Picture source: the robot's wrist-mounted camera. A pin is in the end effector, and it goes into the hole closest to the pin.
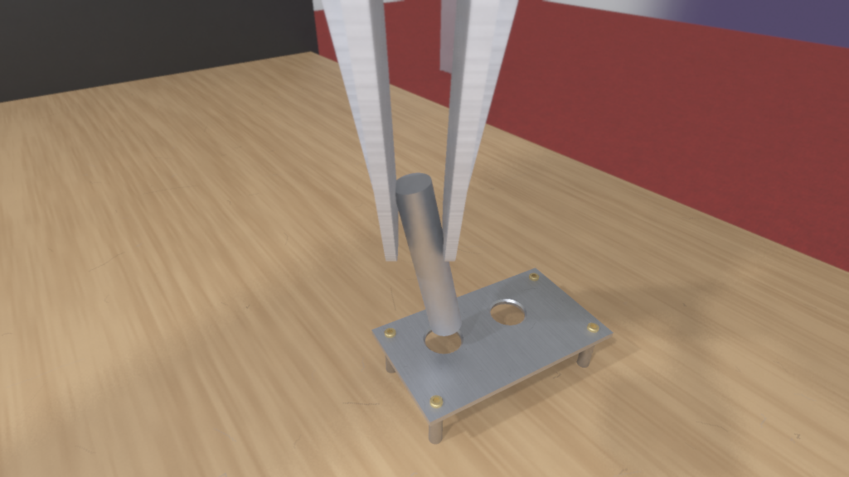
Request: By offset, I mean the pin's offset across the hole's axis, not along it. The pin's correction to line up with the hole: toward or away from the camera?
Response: Away
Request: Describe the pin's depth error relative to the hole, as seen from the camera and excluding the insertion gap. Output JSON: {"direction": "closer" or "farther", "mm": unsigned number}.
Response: {"direction": "closer", "mm": 1.5}
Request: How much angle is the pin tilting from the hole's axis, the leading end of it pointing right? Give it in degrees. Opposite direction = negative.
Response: 11.0
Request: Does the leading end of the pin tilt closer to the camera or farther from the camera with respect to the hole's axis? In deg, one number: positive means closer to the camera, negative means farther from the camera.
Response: -3.6
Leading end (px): (446, 323)
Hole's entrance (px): (443, 338)
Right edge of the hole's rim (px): (461, 339)
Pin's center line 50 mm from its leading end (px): (419, 215)
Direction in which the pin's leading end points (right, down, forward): [0.19, 0.78, 0.60]
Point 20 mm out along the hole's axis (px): (444, 299)
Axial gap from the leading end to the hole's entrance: 9.5 mm
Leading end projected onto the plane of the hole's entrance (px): (445, 341)
